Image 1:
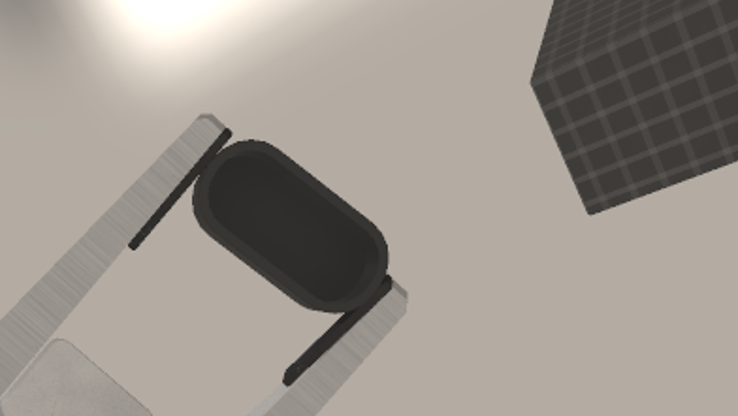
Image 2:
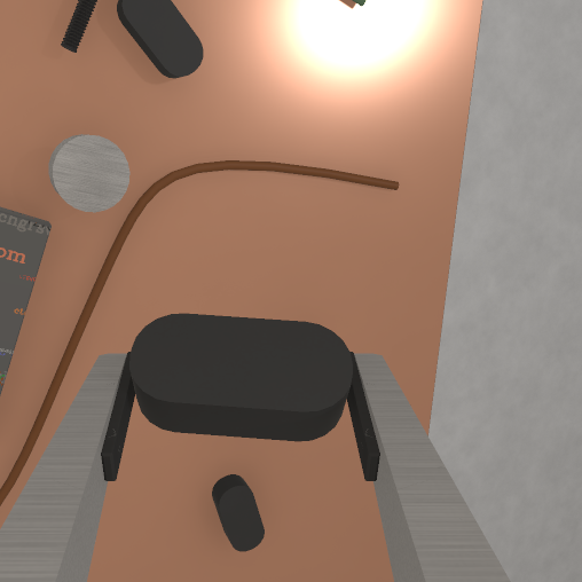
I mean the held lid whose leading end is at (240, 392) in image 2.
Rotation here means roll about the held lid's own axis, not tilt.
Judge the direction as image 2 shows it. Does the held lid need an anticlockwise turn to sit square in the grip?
Yes

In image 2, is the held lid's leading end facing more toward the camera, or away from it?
Away

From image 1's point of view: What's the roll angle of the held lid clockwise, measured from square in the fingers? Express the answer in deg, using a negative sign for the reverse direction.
-4

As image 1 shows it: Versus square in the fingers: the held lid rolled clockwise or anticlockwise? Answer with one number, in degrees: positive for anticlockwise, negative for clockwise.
4
